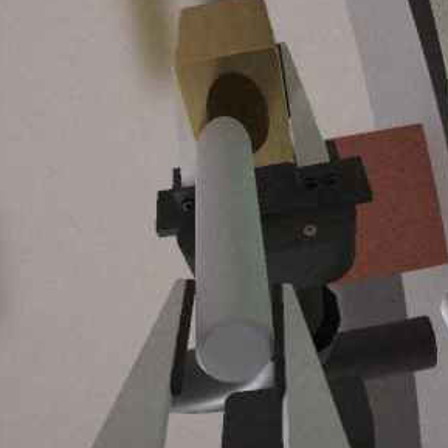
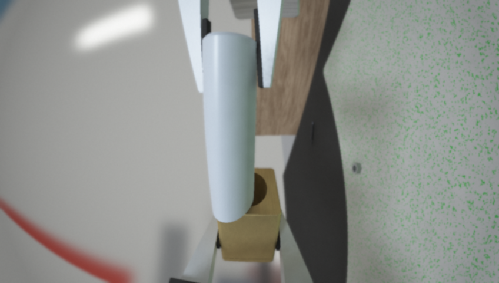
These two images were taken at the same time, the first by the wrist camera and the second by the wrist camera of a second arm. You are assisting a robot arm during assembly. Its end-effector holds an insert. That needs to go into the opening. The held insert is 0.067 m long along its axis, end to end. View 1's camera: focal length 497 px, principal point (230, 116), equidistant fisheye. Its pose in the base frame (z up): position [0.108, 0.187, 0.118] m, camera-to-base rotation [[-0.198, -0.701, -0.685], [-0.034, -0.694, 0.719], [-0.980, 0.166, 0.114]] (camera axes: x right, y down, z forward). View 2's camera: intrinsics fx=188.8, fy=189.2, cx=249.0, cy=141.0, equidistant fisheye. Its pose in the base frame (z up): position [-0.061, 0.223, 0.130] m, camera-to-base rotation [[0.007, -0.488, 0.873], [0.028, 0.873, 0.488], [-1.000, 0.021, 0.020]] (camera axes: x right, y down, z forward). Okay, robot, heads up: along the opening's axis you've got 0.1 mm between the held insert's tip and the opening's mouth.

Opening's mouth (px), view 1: (238, 116)
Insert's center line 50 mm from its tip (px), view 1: (231, 292)
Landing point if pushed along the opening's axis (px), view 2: (234, 202)

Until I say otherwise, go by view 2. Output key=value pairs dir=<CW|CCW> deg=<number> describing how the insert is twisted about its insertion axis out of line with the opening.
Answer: dir=CW deg=12
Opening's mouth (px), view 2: (249, 187)
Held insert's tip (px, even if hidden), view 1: (223, 153)
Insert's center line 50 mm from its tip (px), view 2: (231, 86)
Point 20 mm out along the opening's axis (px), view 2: (250, 151)
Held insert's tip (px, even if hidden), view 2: (234, 201)

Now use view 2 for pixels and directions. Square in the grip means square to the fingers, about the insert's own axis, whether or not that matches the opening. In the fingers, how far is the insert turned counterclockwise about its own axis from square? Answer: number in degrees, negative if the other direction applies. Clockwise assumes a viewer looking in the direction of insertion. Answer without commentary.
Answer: 0
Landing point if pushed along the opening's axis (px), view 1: (223, 153)
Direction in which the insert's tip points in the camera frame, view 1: [-0.05, -0.58, 0.81]

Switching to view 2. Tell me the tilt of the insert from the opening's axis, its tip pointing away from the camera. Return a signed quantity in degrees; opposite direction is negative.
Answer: 0

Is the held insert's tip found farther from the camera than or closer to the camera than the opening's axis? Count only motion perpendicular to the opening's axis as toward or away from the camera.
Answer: Closer
